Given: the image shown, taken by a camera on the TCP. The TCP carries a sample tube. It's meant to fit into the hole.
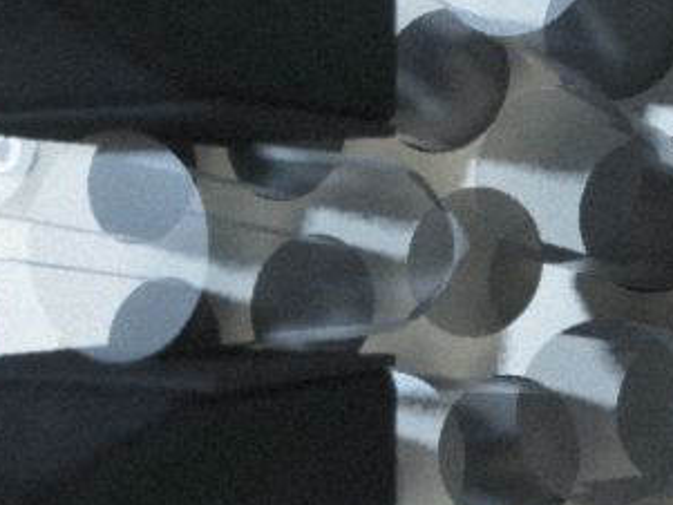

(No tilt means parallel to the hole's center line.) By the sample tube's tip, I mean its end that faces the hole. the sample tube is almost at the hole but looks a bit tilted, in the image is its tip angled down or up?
its tip is angled up.

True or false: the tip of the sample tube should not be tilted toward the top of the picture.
True

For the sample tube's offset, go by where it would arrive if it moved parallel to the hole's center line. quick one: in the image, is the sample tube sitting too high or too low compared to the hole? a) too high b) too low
a

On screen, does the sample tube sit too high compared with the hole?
Yes

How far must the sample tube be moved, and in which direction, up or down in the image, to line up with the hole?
0.9 mm down

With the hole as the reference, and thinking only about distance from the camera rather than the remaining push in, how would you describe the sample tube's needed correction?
Further from the camera

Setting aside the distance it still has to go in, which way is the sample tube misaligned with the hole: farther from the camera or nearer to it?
Nearer

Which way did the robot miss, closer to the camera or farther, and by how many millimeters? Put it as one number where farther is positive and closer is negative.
-3.6 mm
